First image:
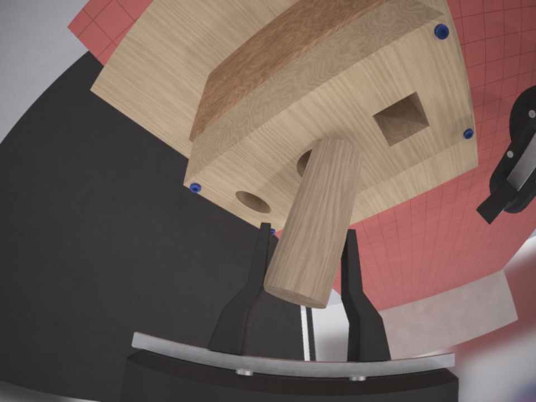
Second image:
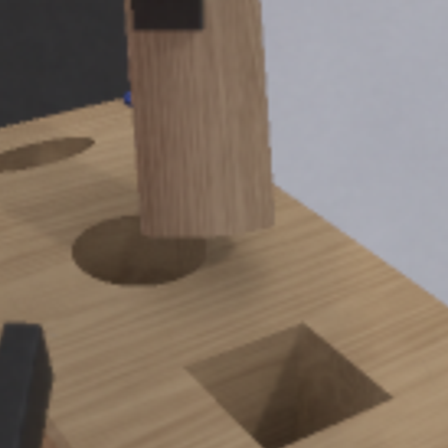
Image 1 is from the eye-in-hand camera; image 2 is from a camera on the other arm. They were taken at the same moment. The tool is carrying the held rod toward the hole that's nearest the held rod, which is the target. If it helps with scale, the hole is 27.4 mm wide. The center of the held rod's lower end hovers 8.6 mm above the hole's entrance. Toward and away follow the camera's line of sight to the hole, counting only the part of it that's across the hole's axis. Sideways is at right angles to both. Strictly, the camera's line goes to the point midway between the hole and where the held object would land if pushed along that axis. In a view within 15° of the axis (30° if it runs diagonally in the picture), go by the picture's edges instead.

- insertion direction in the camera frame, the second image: [0.01, 0.85, 0.52]
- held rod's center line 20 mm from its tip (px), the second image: (201, 122)
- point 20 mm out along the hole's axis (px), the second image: (138, 158)
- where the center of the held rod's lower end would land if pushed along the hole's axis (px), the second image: (207, 266)
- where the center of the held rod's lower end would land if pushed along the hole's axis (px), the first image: (333, 145)

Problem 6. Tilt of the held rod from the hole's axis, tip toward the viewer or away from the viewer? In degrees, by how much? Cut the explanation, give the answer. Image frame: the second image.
23° toward

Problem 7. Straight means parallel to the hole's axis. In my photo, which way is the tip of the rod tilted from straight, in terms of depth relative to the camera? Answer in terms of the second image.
Toward the camera
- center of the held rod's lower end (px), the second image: (208, 227)
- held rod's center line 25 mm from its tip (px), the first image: (325, 199)

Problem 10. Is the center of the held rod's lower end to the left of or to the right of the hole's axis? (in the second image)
right

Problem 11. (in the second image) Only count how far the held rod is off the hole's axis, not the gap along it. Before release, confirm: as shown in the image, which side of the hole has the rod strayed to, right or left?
Right
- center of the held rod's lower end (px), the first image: (337, 157)

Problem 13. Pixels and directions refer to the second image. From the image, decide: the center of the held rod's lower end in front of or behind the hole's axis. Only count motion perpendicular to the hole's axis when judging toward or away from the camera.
in front

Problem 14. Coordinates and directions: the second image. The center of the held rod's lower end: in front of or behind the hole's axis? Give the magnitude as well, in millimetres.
6.5 mm in front

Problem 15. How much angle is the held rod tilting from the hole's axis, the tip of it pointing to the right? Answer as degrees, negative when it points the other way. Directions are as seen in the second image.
4

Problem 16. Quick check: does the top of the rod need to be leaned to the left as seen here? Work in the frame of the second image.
No.
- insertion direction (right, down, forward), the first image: [-0.03, -0.80, 0.60]
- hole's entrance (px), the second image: (140, 248)
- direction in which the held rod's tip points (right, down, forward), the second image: [0.07, 0.99, 0.14]
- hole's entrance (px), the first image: (321, 165)

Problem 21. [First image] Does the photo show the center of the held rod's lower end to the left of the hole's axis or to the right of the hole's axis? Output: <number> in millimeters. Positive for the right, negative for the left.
8.8
